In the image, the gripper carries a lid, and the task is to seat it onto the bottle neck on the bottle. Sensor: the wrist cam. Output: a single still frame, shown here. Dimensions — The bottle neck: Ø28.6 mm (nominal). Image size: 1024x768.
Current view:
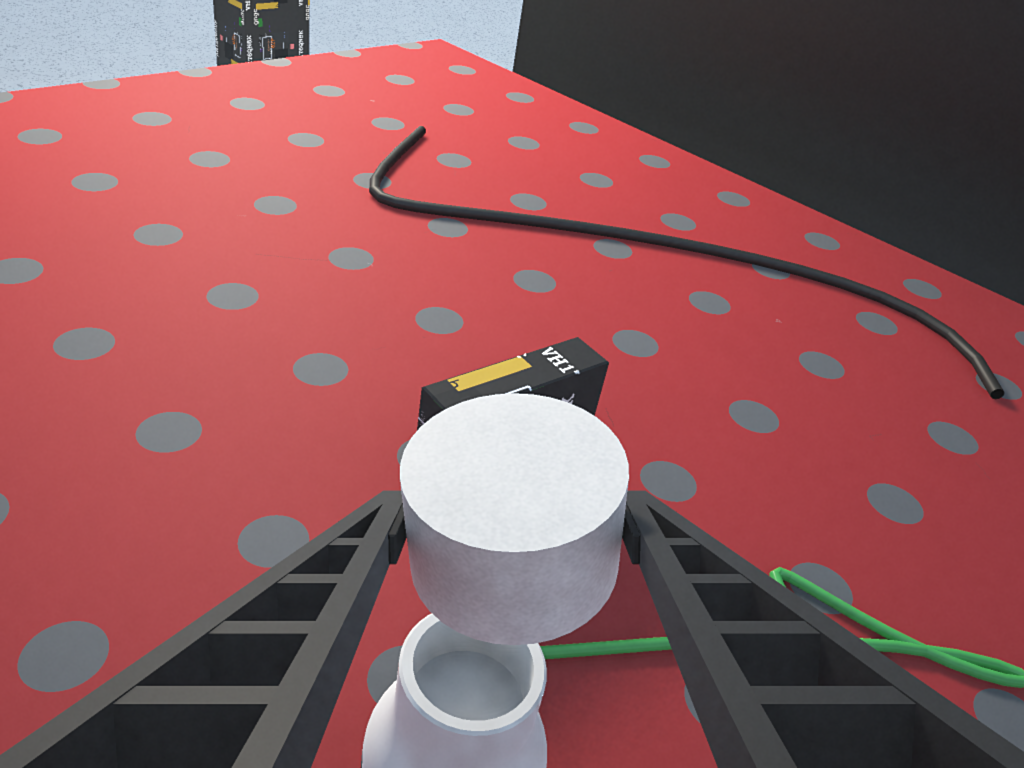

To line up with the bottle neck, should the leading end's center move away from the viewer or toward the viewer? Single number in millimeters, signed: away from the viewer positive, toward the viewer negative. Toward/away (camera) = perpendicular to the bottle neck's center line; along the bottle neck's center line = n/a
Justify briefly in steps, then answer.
Leading end at (514, 557), bottle neck at (473, 663)
Gap along the axis ≈ 34.1 mm
Pushed straight on, it lands at (486, 676)
Its miss has a component of 9.1 px toward the viewer
Scale that way ≈ 4.59 px/mm
Offset = 9.1 / 4.59 = 2.0 mm
Answer: 2.0

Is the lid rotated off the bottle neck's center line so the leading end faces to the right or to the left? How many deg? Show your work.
Leading end at (514, 557)
20 mm back along its center line: (514, 469)
If it were straight, that would be at (534, 469)
The difference has a component of 19.9 px to the left
At about 6.63 px/mm, that's 19.9 / 6.63 = 3.0 mm
Its back end leans asin(3.0 / 20) = 9° that way, so its leading end points to the right
Answer: 9° right

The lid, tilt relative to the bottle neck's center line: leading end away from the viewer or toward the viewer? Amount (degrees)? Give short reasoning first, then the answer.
Leading end at (514, 557)
20 mm back along its center line: (514, 469)
If it were straight, that would be at (534, 469)
The difference has a component of 2.6 px toward the viewer
At about 4.49 px/mm, that's 2.6 / 4.49 = 0.6 mm
Its back end leans asin(0.6 / 20) = 2° that way, so its leading end points away from the viewer
Answer: 2° away

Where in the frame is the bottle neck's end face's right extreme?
(543, 680)

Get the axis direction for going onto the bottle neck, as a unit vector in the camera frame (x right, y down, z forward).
[-0.15, 0.79, 0.60]

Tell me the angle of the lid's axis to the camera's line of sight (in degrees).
41

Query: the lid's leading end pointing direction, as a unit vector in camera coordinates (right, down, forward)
[0.00, 0.79, 0.61]

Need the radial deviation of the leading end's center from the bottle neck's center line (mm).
3.5
